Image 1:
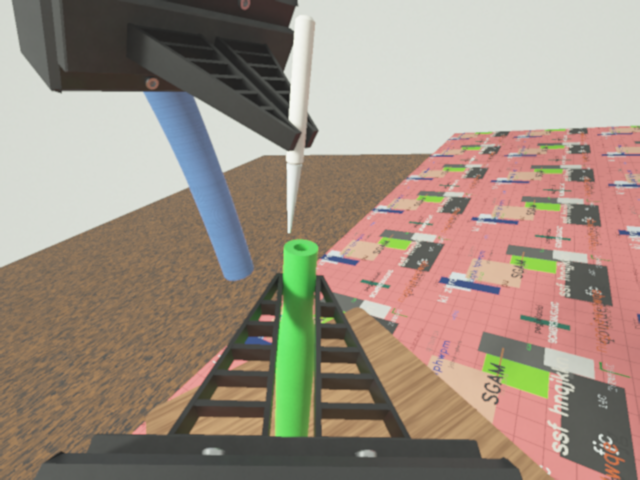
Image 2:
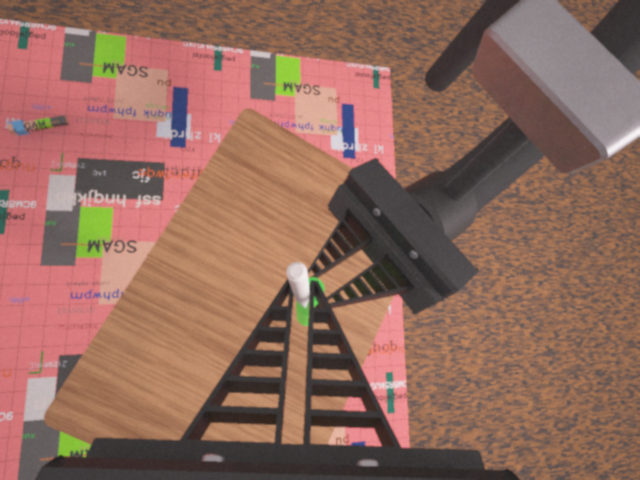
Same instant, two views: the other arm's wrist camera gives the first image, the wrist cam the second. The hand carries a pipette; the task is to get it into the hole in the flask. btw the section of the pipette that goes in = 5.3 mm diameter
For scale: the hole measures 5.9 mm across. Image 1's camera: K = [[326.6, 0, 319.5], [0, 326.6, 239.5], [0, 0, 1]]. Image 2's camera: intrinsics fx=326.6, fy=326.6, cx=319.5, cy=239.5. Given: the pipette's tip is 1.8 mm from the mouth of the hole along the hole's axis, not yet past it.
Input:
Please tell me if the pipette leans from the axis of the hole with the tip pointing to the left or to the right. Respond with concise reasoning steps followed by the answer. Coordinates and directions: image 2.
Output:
Tip at [304, 306]
50 mm back along its center line: [300, 285]
If it were straight, that would be at [307, 287]
The difference has a component of 7.8 px to the left
At about 2.87 px/mm, that's 7.8 / 2.87 = 2.7 mm
Its tail end leans asin(2.7 / 50) = 3° that way, so its tip points to the right
=> Right

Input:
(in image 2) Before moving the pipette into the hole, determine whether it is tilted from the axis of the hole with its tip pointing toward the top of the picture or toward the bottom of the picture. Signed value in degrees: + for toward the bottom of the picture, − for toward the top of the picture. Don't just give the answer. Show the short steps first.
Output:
Tip at [304, 306]
50 mm back along its center line: [300, 285]
If it were straight, that would be at [307, 287]
The difference has a component of 1.3 px toward the top of the picture
At about 2.84 px/mm, that's 1.3 / 2.84 = 0.5 mm
Its tail end leans asin(0.5 / 50) = 1° that way, so its tip points toward the bottom of the picture
=> 1

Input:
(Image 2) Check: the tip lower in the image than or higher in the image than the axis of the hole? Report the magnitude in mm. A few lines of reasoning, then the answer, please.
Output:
Tip at [304, 306], hole at [312, 289]
Gap along the axis ≈ 1.8 mm
Pushed straight in, it lands at [304, 307]
Its miss has a component of 17.7 px toward the bottom of the picture
Scale that way ≈ 1.99 px/mm
Offset = 17.7 / 1.99 = 8.9 mm
=> 8.9 mm lower

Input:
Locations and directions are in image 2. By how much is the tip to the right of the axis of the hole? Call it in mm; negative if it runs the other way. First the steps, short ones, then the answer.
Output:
Tip at [304, 306], hole at [312, 289]
Gap along the axis ≈ 1.8 mm
Pushed straight in, it lands at [304, 307]
Its miss has a component of 7.2 px to the left
Scale that way ≈ 1.99 px/mm
Offset = 7.2 / 1.99 = 3.6 mm
=> -3.6

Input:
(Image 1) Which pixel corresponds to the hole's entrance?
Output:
[301, 247]

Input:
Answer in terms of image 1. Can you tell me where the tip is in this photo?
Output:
[289, 232]

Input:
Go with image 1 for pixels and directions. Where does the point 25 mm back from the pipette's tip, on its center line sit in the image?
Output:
[294, 169]

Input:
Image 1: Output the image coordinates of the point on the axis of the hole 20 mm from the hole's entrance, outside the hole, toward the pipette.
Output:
[303, 196]

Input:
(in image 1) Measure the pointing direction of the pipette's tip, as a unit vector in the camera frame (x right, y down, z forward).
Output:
[-0.11, 0.90, 0.42]

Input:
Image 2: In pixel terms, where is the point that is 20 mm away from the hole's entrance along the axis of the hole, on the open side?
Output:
[314, 281]

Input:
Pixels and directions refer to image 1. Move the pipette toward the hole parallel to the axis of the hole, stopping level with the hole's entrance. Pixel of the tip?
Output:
[289, 236]

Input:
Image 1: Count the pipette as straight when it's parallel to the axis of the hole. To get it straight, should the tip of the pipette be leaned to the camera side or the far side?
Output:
Lean it 2° to the far side.

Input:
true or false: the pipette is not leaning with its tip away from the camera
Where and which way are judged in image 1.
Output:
true
